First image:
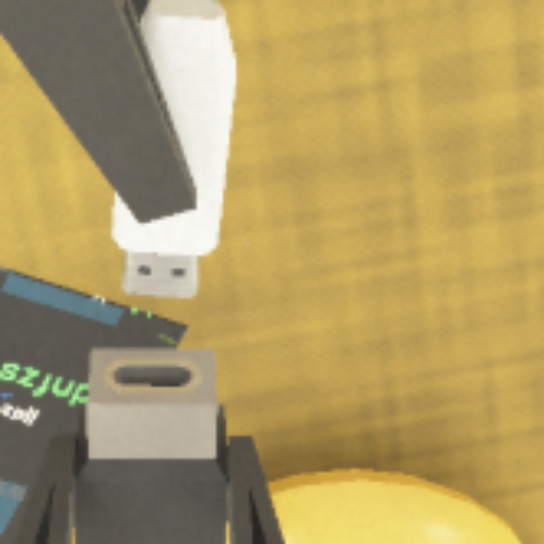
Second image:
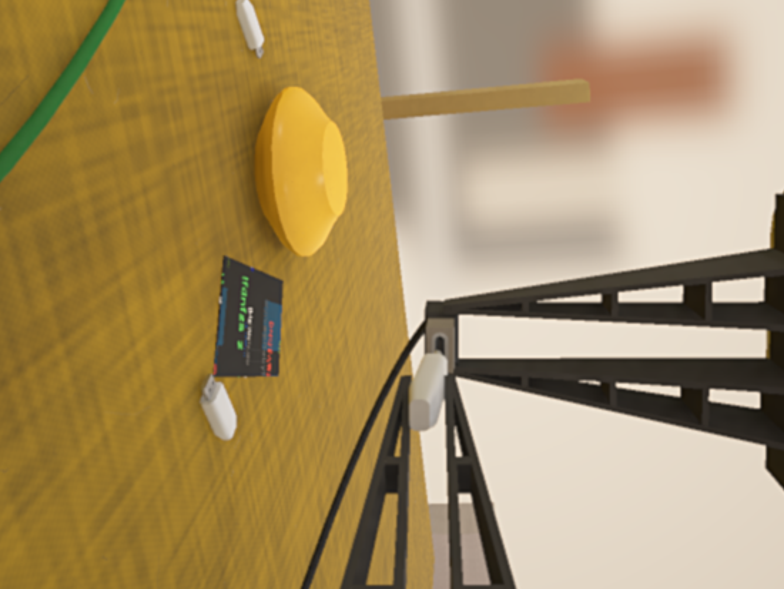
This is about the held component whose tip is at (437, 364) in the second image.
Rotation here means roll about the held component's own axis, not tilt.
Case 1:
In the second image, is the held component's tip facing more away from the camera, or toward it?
Away
